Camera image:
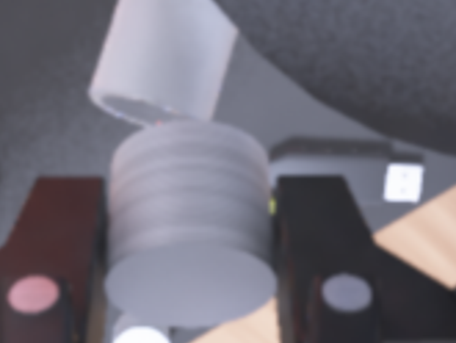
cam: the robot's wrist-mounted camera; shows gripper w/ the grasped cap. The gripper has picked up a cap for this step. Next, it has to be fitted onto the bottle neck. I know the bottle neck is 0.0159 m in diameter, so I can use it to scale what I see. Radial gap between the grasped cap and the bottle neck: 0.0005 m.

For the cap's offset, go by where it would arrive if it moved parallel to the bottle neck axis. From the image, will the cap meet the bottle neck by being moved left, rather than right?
Yes
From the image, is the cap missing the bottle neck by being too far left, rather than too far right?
No
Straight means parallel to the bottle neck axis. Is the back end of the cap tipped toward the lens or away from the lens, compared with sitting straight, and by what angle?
Toward the lens, 28°
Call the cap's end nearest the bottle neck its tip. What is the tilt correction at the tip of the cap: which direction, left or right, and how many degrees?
Right, 13°
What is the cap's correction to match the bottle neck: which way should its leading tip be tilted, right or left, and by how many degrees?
Right, 13 degrees
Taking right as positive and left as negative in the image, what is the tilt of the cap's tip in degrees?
-13°
